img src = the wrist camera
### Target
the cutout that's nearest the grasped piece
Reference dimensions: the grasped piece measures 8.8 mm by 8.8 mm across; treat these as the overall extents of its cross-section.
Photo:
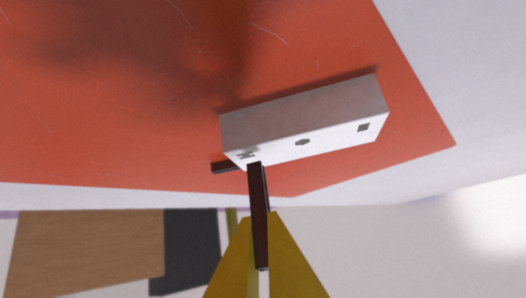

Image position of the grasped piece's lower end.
[255, 165]

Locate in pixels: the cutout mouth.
[245, 155]

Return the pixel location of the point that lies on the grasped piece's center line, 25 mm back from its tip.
[260, 205]

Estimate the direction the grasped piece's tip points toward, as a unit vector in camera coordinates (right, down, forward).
[-0.11, -0.81, 0.58]

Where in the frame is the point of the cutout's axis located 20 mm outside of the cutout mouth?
[250, 186]

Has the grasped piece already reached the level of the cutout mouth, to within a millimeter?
no

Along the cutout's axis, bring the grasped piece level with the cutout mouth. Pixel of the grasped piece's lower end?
[253, 151]

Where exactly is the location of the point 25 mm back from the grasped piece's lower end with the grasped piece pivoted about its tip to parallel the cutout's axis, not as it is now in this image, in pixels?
[262, 207]

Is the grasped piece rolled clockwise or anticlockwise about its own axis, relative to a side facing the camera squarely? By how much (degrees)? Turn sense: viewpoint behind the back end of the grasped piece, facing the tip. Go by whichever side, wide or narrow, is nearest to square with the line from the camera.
Unclear from this view: probably between 5 degrees clockwise and 27 degrees anticlockwise. I'd look again from closer, or from another side.

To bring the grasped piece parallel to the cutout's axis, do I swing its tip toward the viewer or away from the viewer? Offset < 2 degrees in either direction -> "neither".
toward

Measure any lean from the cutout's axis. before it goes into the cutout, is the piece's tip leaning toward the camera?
no

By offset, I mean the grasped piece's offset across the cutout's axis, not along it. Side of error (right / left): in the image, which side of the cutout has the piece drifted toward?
Right

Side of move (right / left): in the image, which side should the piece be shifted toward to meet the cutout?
Left

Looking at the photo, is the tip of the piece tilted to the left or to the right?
To the right.

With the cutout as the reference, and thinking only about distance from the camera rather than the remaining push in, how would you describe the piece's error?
Closer to the camera than the target

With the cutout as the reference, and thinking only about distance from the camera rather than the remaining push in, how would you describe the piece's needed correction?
Further from the camera

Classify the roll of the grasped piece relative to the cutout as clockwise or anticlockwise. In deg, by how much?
Unclear from this view: probably between 25 degrees clockwise and 7 degrees anticlockwise. A closer look or another angle would help.
